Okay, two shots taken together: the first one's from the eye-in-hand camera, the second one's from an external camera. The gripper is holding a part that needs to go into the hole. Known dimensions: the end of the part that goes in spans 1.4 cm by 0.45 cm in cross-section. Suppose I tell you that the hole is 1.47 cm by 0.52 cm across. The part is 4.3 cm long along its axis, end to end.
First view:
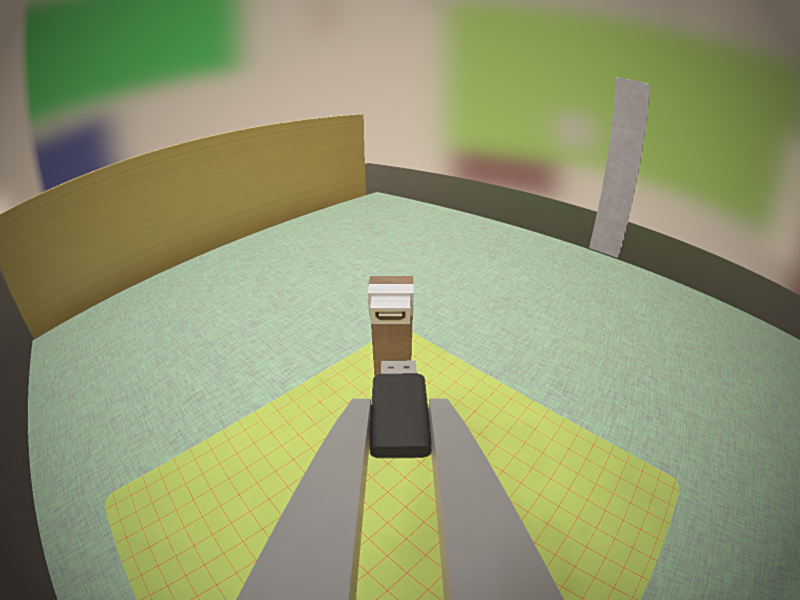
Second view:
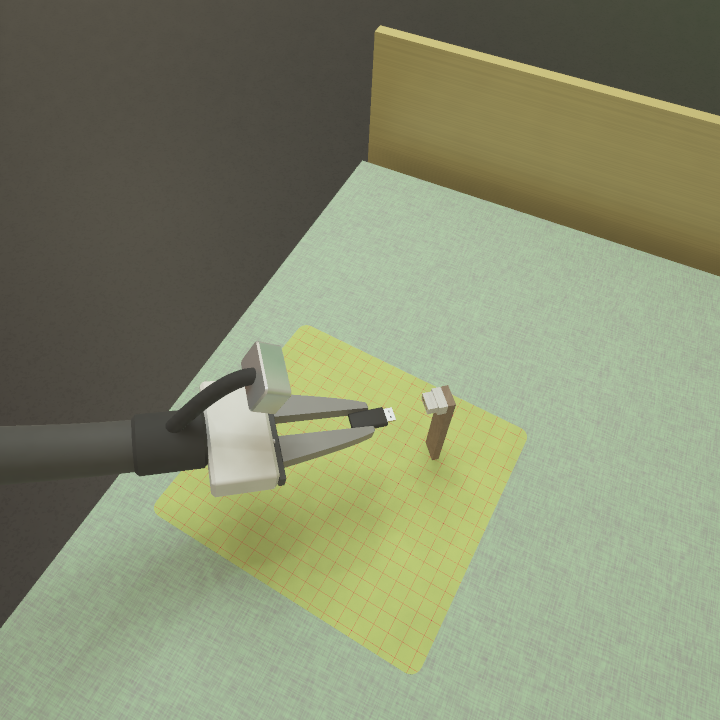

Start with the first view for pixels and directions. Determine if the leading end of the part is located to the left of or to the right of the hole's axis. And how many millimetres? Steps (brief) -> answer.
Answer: Tip at (398,364), hole at (390,315)
Gap along the axis ≈ 33.0 mm
Pushed straight in, it lands at (398,317)
Its miss has a component of 8.5 px to the right
Scale that way ≈ 2.06 px/mm
Offset = 8.5 / 2.06 = 4.1 mm
So: right, 4.1 mm
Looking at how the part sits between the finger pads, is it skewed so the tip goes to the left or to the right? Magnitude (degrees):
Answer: left, 1°
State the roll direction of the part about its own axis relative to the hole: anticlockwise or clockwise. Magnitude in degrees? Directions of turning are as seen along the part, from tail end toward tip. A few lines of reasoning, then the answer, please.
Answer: Across its tip, its midline runs from (381,364) to (415,364)
Matched to the hole, that would run from (381,364) to (415,364)
So it's rolled about 0°
So: 0°
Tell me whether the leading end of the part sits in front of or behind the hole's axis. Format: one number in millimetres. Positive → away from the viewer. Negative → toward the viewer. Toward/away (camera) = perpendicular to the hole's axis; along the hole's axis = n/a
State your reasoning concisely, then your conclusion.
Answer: The first view: tip at (398,364), hole at (390,315)
The second view: tip at (393,414), hole at (424,403)
Let g be the gap along the axis, d the offset away from the first view's camera, and s the offset to the right in the first view
s ≈ 4.1 mm
In the first view it looks 19.8 mm out along the axis: 0.58 g + 0.82 d - 0.02 s = 19.8
In the second view it looks 31.6 mm out along the axis: 0.97 g + 0.23 d - 0.12 s = 31.6
Solving: g = 32.8 mm, d = 1.0 mm
So: 1.0
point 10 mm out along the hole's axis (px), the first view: (389,328)
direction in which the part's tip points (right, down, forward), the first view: [-0.02, -0.50, 0.86]
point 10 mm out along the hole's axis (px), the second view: (415,405)
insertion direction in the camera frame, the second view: [0.97, -0.18, 0.17]
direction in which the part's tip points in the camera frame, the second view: [0.96, -0.17, 0.22]
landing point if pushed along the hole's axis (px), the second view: (425,407)
